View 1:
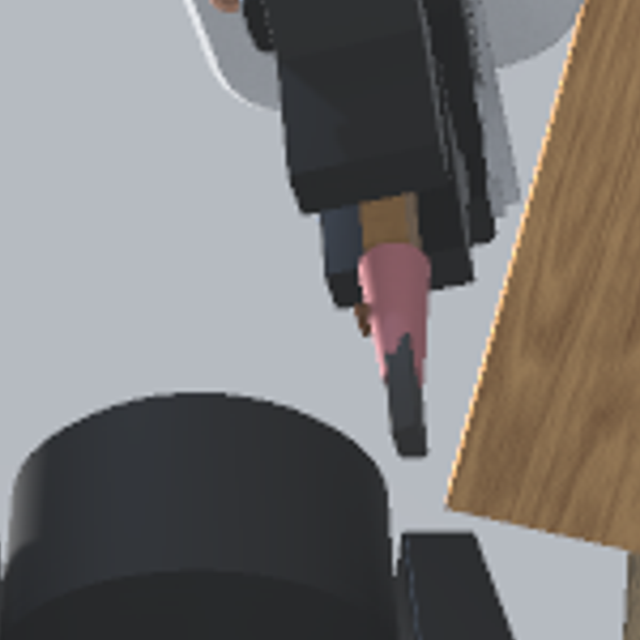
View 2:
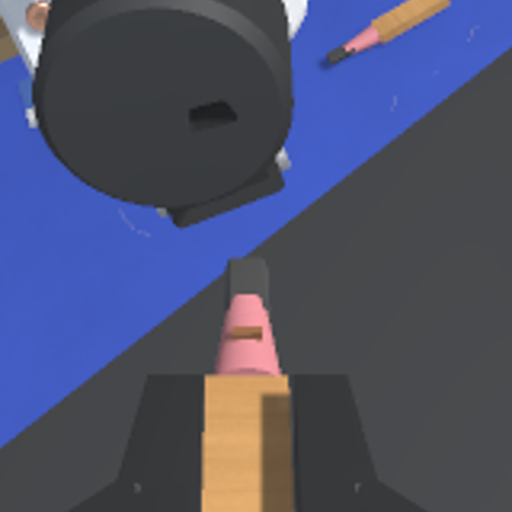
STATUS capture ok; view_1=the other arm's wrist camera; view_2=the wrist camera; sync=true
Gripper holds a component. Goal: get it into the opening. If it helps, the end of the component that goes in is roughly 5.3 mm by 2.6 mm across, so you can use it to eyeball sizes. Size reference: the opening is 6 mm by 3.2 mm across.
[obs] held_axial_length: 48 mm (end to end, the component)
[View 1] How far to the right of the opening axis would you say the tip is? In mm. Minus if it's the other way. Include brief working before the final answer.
Tip at (408, 443), opening at (223, 528)
Gap along the axis ≈ 8.3 mm
Pushed straight in, it lands at (415, 525)
Its miss has a component of 192.2 px right
Scale that way ≈ 12.1 px/mm
Offset = 192.2 / 12.1 = 15.9 mm
Final answer: 15.9
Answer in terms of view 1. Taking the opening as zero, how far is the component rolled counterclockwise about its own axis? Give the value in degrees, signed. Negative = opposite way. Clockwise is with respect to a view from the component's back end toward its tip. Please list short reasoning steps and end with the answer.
Across its tip, its midline runs from (394, 445) to (423, 440)
Matched to the opening, that would run from (393, 443) to (423, 443)
So it's rolled about 17° clockwise
Final answer: -17
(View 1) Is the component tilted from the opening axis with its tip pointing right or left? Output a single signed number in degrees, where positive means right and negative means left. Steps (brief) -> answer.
Tip at (408, 443)
20 mm back along its center line: (394, 267)
If it were straight, that would be at (394, 267)
The difference has a component of 0.0 px right
At about 10.78 px/mm, that's 0.0 / 10.78 = 0.0 mm
Its back end leans asin(0.0 / 20) = 0° that way
Final answer: 0
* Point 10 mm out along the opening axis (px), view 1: (223, 430)
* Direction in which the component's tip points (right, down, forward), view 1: [0.01, 0.81, -0.59]
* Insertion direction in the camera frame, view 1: [0.01, 0.81, -0.59]
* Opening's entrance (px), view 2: (210, 115)
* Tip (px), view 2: (246, 265)
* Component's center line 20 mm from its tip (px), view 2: (247, 391)
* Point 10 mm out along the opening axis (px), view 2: (208, 169)
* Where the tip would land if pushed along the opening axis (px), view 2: (246, 219)
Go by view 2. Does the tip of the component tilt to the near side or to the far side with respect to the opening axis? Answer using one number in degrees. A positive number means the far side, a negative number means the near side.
0
